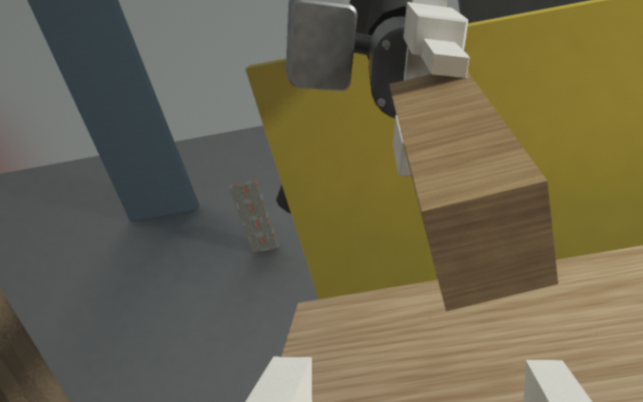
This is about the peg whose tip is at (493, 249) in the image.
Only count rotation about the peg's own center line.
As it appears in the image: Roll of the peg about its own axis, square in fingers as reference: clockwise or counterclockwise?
Counterclockwise
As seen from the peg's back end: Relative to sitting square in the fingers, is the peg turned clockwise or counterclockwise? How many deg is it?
19° clockwise
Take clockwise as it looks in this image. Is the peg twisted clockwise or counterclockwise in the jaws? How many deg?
19° counterclockwise
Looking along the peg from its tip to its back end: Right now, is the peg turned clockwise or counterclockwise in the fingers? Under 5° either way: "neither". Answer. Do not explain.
Counterclockwise
